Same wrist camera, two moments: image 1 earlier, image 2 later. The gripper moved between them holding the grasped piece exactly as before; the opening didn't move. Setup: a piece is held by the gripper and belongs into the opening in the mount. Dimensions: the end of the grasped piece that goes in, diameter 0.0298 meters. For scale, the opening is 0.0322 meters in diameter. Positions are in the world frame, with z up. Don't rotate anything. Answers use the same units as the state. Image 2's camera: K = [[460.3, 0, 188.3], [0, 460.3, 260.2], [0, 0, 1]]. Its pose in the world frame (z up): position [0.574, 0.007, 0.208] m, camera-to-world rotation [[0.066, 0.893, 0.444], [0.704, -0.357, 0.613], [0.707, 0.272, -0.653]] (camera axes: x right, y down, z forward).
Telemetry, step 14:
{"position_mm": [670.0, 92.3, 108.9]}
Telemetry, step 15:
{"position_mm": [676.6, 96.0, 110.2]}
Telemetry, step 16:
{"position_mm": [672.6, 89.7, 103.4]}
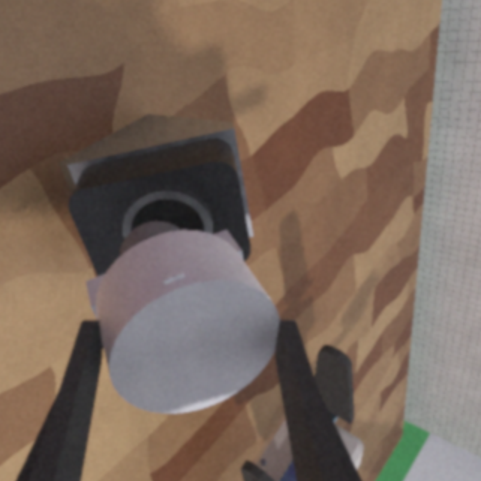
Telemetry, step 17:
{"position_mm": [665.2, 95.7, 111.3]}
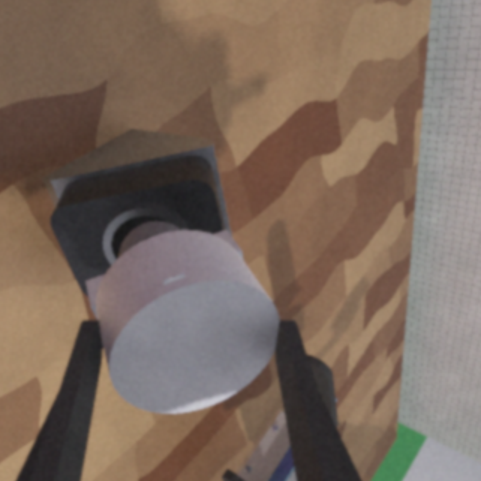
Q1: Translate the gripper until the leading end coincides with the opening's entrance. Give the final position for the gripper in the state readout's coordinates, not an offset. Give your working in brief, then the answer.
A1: Now at [665.2, 95.7, 111.3]
Move by [1.3, 2.2, -6.7]
x: 665.2 + 1.3 = 666.5
y: 95.7 + 2.2 = 97.9
z: 111.3 - 6.7 = 104.6
Answer: [666.5, 97.9, 104.6]
